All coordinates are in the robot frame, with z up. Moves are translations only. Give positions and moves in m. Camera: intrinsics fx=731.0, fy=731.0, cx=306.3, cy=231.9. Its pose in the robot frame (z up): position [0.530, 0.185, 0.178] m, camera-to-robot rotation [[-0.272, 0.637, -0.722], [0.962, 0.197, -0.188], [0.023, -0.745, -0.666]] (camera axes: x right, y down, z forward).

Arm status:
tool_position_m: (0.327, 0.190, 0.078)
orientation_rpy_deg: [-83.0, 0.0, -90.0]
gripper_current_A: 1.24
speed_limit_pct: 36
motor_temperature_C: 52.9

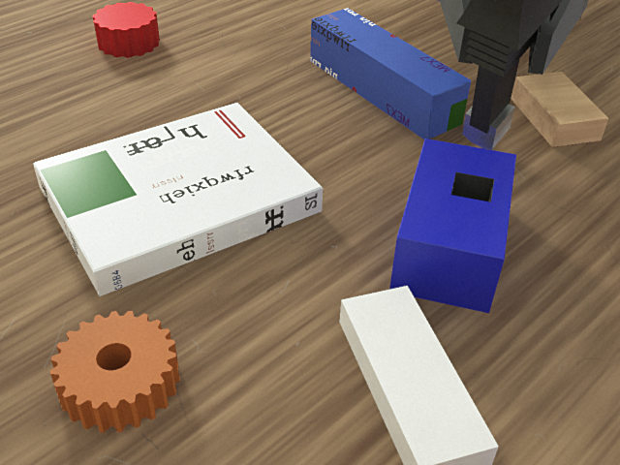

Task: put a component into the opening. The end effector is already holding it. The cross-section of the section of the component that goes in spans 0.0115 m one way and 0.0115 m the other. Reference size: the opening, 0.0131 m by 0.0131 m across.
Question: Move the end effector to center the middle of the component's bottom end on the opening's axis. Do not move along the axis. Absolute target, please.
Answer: (0.340, 0.189, 0.078)
